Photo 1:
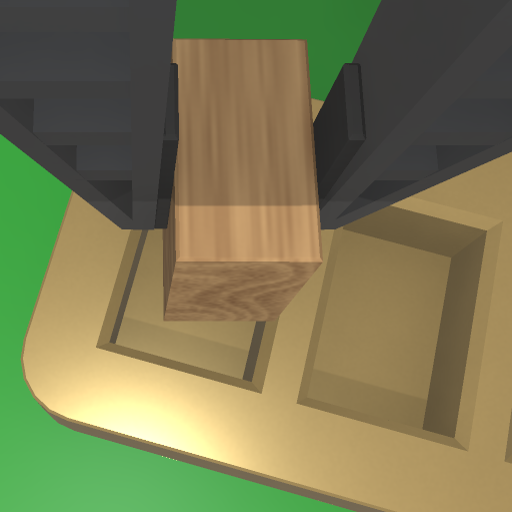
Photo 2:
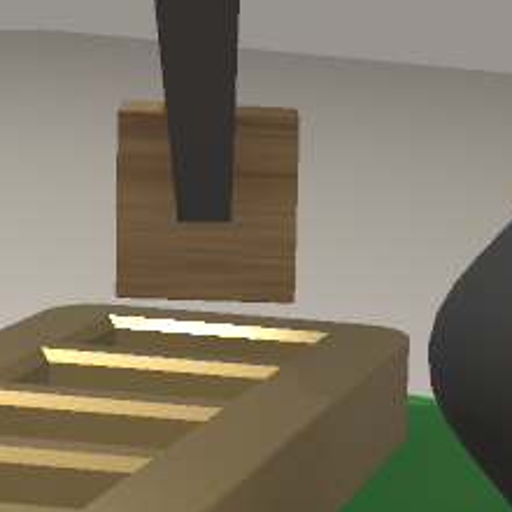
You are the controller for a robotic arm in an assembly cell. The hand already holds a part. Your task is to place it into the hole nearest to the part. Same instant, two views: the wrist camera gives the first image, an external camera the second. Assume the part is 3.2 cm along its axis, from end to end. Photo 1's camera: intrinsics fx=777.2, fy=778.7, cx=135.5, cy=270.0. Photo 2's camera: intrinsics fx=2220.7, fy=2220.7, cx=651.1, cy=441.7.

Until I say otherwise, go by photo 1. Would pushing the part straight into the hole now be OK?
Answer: Not yet. Twist the part 16 degrees clockwise, as seen from its rear end. Then guide it straight in.
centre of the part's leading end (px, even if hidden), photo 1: (216, 231)
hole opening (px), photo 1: (208, 256)
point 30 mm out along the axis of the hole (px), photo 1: (230, 189)
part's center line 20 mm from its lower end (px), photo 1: (231, 183)
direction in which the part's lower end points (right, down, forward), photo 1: [-0.01, 0.29, 0.96]
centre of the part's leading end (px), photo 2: (206, 292)
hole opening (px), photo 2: (195, 337)
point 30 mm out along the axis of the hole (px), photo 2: (198, 168)
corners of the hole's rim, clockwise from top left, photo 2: (68, 341), (115, 317), (316, 333), (281, 358)
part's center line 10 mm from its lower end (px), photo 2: (207, 236)
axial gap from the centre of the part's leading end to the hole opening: 8.1 mm
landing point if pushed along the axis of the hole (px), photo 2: (205, 338)
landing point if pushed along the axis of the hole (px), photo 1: (210, 246)
